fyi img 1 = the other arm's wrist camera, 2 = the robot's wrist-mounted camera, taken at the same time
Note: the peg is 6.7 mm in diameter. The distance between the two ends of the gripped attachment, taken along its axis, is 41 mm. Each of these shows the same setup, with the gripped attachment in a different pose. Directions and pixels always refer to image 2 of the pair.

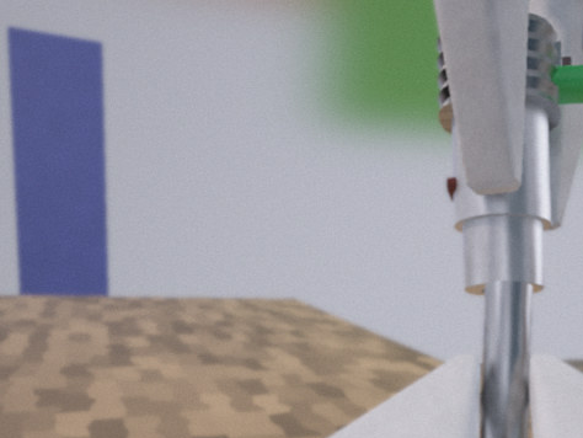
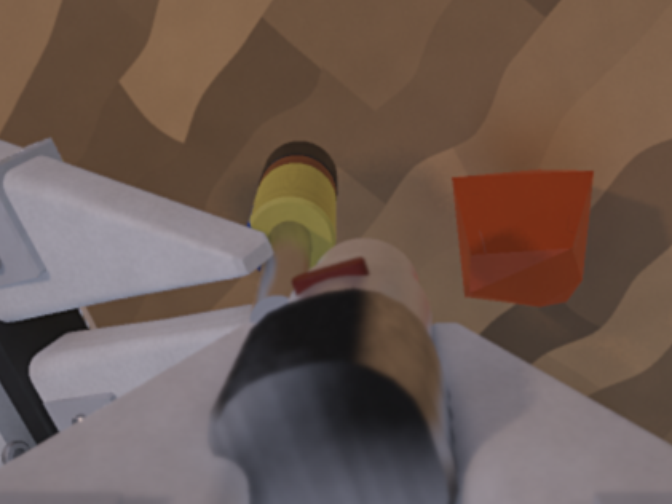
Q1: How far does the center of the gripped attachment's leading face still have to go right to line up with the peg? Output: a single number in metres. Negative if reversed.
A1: -0.0100

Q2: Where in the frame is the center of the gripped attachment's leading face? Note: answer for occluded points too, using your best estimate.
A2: (364, 289)

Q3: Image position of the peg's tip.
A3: (277, 321)

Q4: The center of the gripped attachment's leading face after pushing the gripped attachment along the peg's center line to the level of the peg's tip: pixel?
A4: (364, 283)

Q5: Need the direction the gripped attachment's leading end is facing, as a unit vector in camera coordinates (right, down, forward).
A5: [0.09, -0.35, 0.93]

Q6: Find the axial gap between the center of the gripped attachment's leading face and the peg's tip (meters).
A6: 0.0020 m

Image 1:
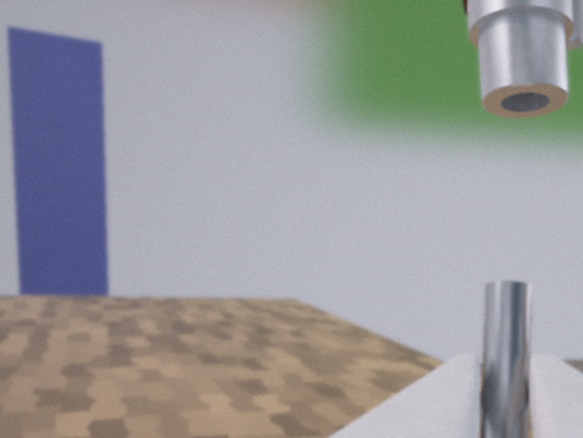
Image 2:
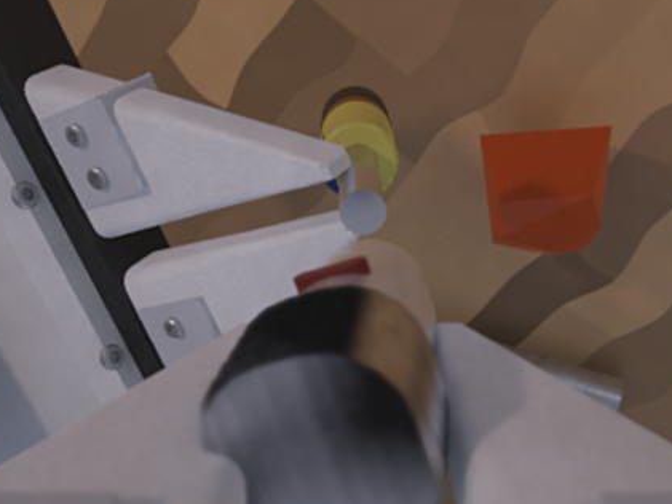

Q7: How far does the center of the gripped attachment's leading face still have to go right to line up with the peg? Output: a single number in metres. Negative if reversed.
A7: -0.0003

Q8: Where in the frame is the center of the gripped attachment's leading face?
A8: (372, 291)

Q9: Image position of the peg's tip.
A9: (362, 212)

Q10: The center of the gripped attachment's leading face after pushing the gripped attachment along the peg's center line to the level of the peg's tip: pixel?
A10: (365, 221)

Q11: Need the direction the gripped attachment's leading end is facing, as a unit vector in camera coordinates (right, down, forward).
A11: [0.13, -0.34, 0.93]

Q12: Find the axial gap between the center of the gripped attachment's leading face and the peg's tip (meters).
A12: 0.0274 m
